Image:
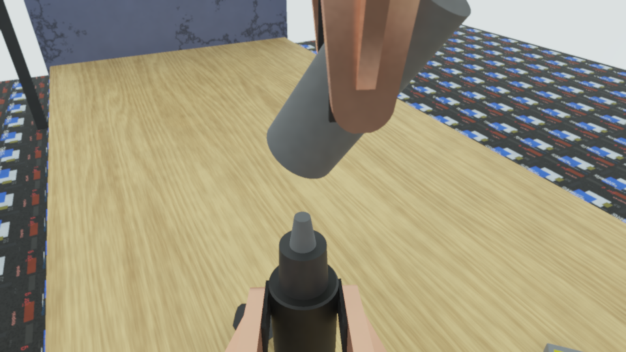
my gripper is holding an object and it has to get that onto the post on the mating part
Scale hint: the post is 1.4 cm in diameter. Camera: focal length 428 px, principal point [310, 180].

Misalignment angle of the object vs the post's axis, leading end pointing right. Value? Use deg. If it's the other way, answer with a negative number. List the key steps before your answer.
Leading end at [300, 149]
10 mm back along its center line: [321, 120]
If it were straight, that would be at [299, 109]
The difference has a component of 22.1 px right
At about 4.58 px/mm, that's 22.1 / 4.58 = 4.8 mm
Its tail end leans asin(4.8 / 10) = 29° that way, so its leading end points left
Answer: -29
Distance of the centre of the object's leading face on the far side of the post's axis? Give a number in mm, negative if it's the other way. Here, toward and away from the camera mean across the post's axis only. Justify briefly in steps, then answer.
Leading end at [300, 149], post at [302, 216]
Gap along the axis ≈ 17.7 mm
Pushed straight on, it lands at [301, 209]
Its miss has a component of 7.6 px away from the camera
Scale that way ≈ 2.46 px/mm
Offset = 7.6 / 2.46 = 3.1 mm
Answer: +3.1
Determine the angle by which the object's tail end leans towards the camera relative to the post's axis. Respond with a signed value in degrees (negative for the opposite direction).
+17
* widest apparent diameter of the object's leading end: 75 px
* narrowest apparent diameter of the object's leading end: 48 px
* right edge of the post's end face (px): [310, 216]
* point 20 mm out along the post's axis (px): [300, 146]
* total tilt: 33°
